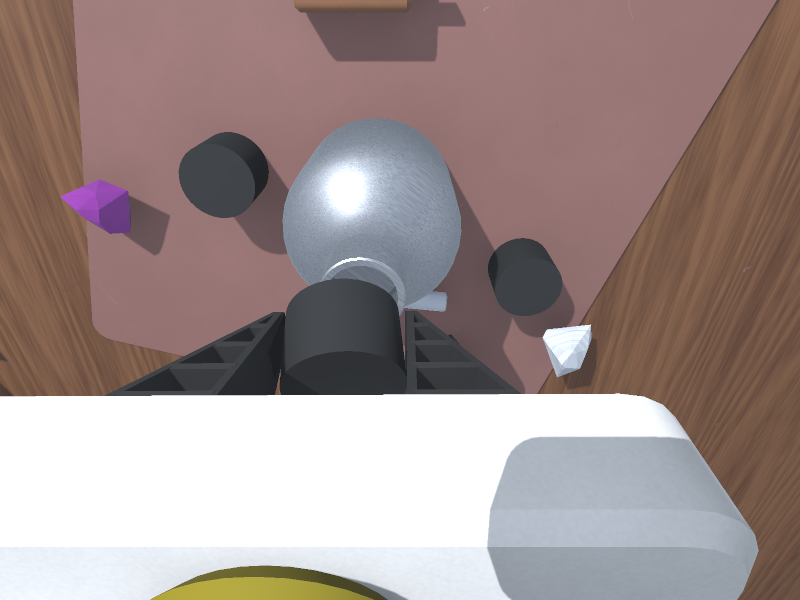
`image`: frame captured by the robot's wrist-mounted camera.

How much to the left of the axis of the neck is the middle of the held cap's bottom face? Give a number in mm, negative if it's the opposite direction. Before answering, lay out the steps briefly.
Leading end at (343, 317), neck at (362, 298)
Gap along the axis ≈ 11.6 mm
Pushed straight on, it lands at (347, 297)
Its miss has a component of 14.6 px left
Scale that way ≈ 3.03 px/mm
Offset = 14.6 / 3.03 = 4.8 mm
Answer: 4.8
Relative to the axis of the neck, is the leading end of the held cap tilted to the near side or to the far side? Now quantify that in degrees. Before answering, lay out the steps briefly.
Leading end at (343, 317)
20 mm back along its center line: (344, 371)
If it were straight, that would be at (334, 357)
The difference has a component of 14.7 px to the far side
At about 2.8 px/mm, that's 14.7 / 2.8 = 5.2 mm
Its rear end leans asin(5.2 / 20) = 15° that way, so its leading end points to the near side
Answer: near side, 15 degrees
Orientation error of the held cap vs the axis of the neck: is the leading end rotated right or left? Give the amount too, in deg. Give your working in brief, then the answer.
Leading end at (343, 317)
20 mm back along its center line: (344, 371)
If it were straight, that would be at (334, 357)
The difference has a component of 11.8 px right
At about 3.63 px/mm, that's 11.8 / 3.63 = 3.3 mm
Its rear end leans asin(3.3 / 20) = 9° that way, so its leading end points left
Answer: left, 9 degrees
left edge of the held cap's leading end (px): (285, 314)
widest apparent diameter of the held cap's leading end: 113 px
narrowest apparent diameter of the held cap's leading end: 72 px
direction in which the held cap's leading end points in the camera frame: [-0.10, -0.74, 0.66]
